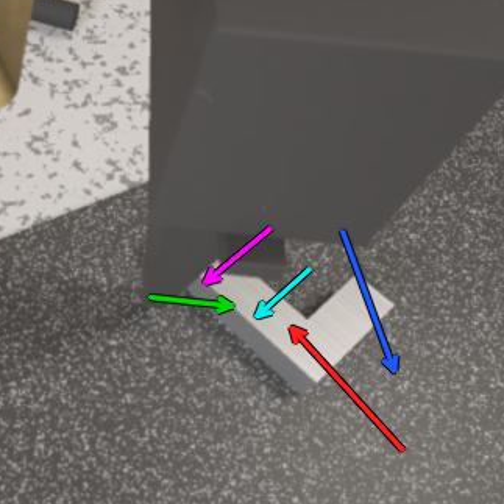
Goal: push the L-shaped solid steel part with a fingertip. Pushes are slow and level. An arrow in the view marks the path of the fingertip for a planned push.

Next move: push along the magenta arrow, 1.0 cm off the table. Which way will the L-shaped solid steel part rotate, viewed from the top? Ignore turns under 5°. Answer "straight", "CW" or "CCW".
CCW
